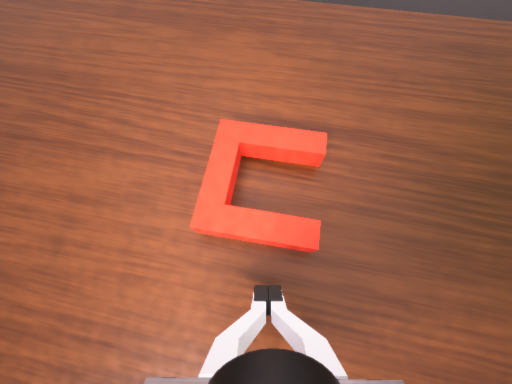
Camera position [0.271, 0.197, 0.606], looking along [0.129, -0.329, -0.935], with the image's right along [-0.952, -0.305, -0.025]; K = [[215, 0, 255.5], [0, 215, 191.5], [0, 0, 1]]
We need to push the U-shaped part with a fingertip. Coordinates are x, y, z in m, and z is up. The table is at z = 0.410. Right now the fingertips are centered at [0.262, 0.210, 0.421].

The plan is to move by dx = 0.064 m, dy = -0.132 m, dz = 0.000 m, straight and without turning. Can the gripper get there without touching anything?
No.

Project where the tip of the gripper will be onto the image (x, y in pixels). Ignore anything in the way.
[244, 136]

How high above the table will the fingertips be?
0.011 m

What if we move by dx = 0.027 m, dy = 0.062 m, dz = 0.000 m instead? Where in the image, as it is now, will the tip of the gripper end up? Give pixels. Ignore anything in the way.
[205, 372]

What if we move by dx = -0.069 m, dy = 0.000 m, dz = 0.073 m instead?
[427, 361]

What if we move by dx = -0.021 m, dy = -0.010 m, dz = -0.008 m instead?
[295, 287]

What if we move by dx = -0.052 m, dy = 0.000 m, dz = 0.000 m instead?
[334, 316]

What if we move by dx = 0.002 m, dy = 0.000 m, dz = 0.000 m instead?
[265, 291]
